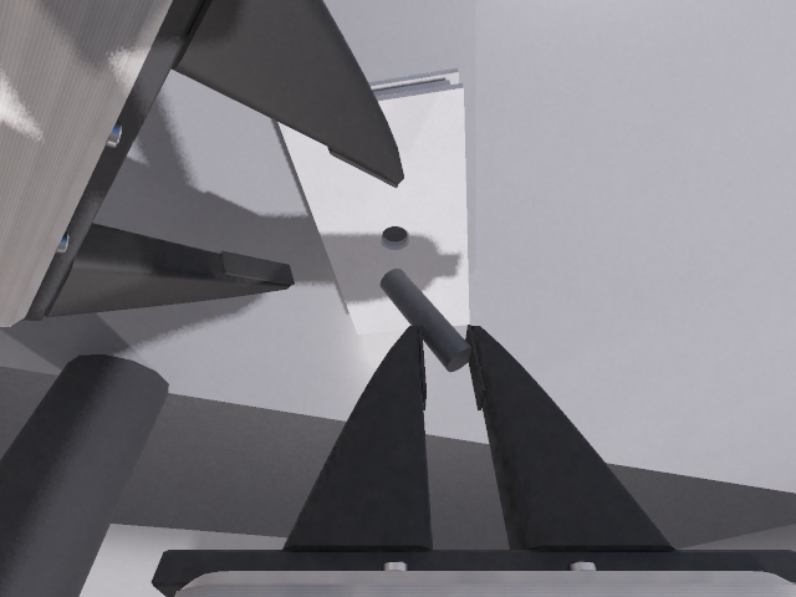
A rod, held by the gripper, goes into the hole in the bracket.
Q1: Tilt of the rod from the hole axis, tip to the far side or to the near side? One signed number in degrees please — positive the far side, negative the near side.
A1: 1.1
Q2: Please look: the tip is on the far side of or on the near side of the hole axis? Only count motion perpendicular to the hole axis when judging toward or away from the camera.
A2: Near side
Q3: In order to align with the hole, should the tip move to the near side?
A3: No
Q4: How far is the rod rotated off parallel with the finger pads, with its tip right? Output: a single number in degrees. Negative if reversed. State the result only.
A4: -31.2
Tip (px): (392, 279)
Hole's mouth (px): (394, 238)
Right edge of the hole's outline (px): (407, 238)
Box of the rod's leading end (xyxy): [380, 268, 404, 290]
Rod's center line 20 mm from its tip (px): (420, 312)
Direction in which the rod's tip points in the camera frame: [-0.52, -0.61, 0.60]
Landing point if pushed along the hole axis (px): (393, 232)
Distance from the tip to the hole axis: 3.2 mm
